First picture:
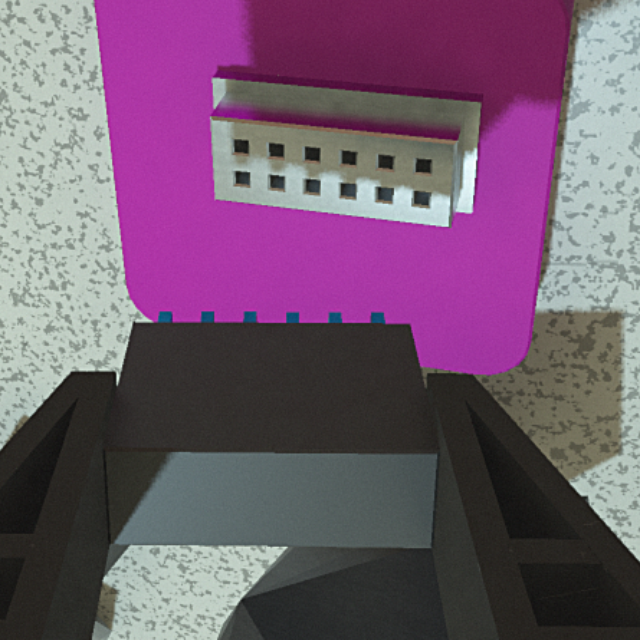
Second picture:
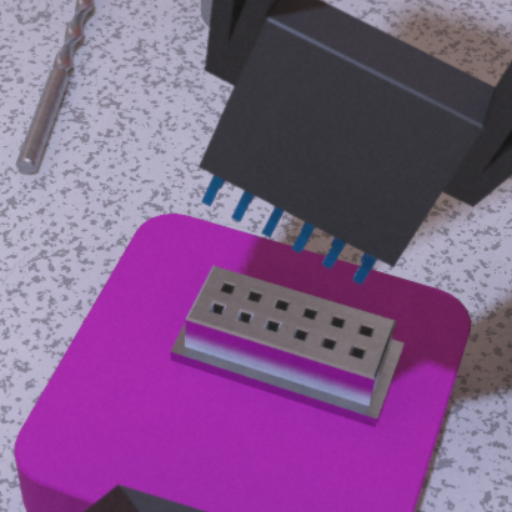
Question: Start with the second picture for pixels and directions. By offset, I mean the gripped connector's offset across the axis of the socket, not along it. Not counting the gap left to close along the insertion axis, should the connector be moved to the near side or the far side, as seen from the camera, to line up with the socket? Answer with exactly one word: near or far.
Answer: far
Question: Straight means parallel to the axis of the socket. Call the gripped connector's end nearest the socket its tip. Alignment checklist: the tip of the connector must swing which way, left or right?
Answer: right
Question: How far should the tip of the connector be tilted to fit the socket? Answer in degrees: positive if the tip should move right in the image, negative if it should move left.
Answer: +17°
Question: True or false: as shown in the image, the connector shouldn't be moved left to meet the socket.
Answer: True
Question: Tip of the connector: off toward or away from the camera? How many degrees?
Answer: Toward, 7°
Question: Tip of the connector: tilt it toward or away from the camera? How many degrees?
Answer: Away, 7°
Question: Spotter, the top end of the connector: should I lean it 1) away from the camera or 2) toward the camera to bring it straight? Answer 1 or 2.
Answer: 2
